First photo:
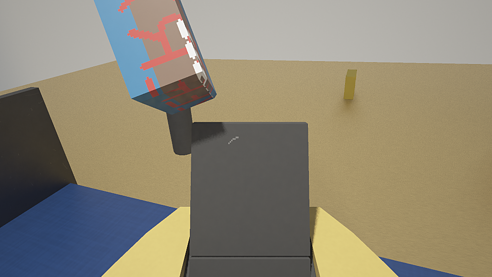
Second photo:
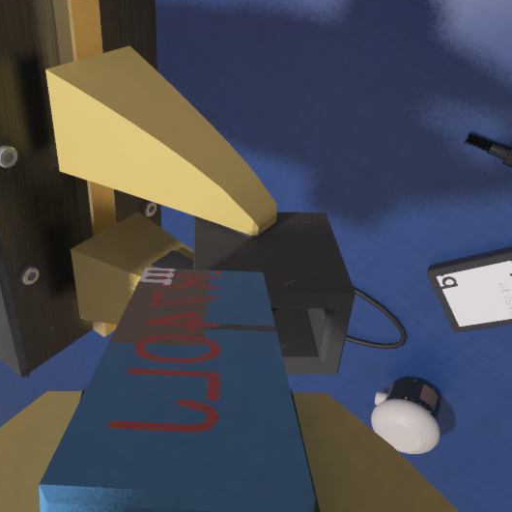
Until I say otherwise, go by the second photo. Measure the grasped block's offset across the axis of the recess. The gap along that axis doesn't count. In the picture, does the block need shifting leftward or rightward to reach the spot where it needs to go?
It needs shifting rightward.
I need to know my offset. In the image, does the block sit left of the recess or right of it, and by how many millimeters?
Left of it, 11.2 mm
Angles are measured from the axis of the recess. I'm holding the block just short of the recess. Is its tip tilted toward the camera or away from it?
Away from the camera.
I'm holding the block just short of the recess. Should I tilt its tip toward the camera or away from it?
Toward the camera.
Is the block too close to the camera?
Yes.
